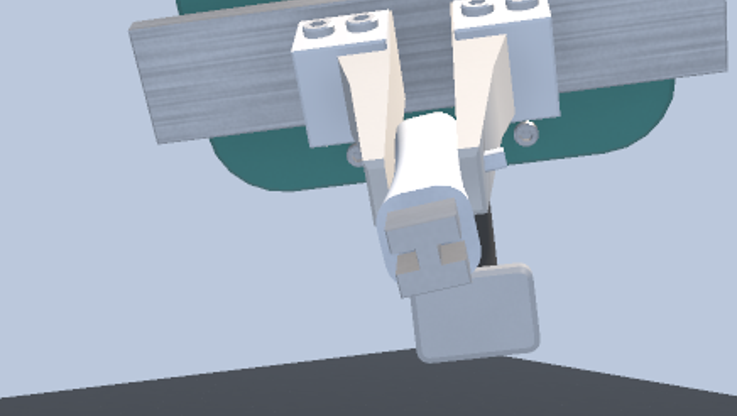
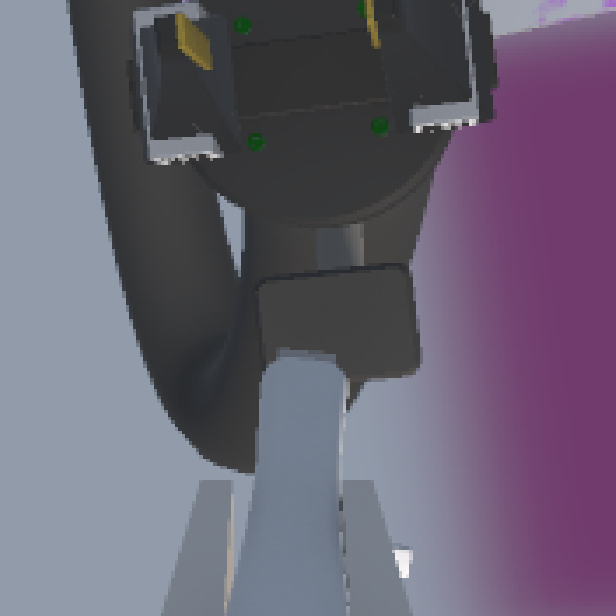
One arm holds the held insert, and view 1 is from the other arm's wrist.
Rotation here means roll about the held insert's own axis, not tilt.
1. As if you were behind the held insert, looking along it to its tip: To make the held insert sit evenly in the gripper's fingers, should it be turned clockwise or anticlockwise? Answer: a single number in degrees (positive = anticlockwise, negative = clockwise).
6
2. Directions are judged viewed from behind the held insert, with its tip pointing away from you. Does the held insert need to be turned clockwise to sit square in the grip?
No
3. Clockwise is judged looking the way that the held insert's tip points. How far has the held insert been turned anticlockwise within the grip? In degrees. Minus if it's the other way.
-6
